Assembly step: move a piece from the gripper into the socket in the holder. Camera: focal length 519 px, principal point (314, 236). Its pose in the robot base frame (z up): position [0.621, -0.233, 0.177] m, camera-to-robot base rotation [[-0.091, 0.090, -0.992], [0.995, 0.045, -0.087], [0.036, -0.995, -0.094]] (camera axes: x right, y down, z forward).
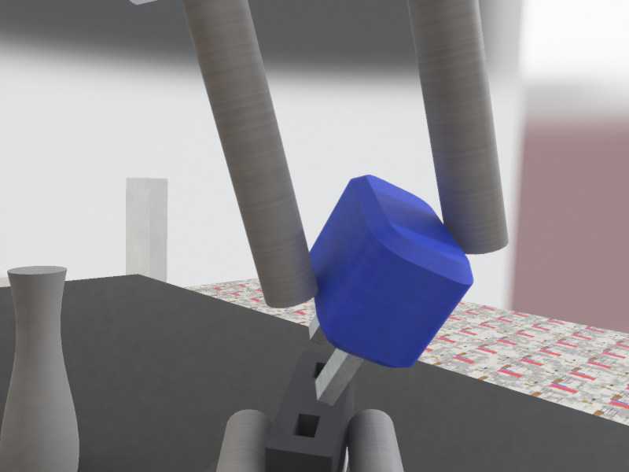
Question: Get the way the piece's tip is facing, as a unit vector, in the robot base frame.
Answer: [-0.25, -0.45, -0.86]
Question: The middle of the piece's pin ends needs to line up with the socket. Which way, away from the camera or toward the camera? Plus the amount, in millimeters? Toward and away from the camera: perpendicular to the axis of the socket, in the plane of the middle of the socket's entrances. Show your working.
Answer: Tip at (318, 363), socket at (315, 395)
Gap along the axis ≈ 6.1 mm
Pushed straight in, it lands at (318, 384)
Its miss has a component of 11.9 px away from the camera
Scale that way ≈ 2.42 px/mm
Offset = 11.9 / 2.42 = 4.9 mm
Answer: Toward, 4.9 mm
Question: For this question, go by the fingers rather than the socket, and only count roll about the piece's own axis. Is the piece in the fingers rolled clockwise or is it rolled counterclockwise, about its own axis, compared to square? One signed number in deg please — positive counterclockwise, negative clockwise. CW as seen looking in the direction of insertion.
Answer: -7
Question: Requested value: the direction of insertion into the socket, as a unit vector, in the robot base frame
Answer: [-0.24, 0.01, -0.97]
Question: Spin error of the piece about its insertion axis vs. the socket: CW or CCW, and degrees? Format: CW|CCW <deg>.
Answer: CCW 18
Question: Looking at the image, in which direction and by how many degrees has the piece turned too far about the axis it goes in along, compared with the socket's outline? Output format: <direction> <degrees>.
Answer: counterclockwise 18
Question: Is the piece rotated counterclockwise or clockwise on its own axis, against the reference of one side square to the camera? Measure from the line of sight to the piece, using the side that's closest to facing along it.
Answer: Counterclockwise
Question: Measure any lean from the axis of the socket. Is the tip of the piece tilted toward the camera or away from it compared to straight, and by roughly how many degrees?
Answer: Away from the camera, 5°
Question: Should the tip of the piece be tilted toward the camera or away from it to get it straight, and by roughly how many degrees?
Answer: Toward the camera, 5°
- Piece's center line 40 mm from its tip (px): (400, 234)
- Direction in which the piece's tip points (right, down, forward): [-0.46, 0.81, 0.36]
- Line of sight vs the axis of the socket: 54°
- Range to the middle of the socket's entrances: 13.4 cm
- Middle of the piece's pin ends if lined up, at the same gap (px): (315, 374)
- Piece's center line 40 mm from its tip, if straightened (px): (319, 211)
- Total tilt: 27°
